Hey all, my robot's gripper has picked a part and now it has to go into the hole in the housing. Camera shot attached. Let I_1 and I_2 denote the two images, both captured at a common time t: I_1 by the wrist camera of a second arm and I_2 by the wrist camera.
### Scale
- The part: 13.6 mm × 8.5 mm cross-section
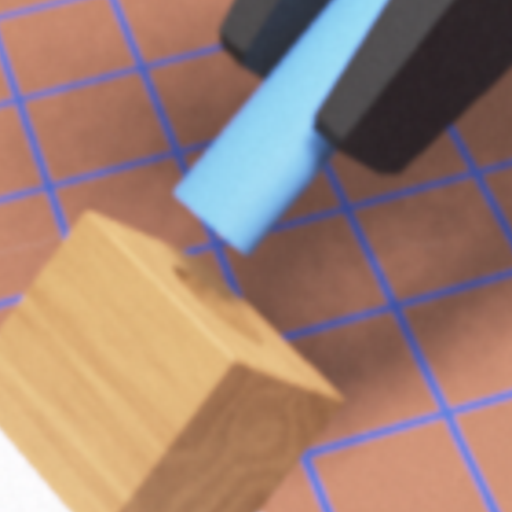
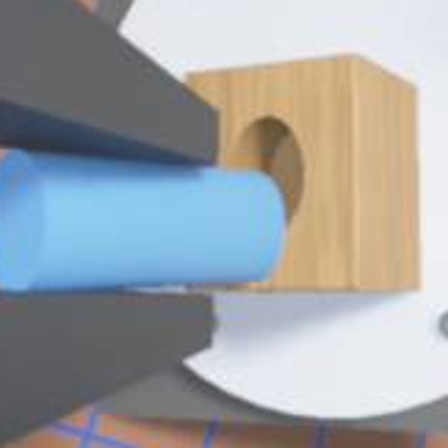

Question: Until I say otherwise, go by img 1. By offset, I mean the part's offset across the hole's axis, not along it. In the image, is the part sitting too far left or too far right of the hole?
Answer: Left
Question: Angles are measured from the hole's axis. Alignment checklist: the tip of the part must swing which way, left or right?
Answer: right
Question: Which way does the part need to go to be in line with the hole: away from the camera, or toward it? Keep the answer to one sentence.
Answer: It needs to go toward the camera.
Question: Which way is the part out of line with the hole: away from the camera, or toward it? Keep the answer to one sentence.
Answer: It is out of line away from the camera.
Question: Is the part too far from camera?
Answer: Yes
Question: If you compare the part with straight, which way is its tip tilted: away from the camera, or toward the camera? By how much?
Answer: Toward the camera, 8 degrees
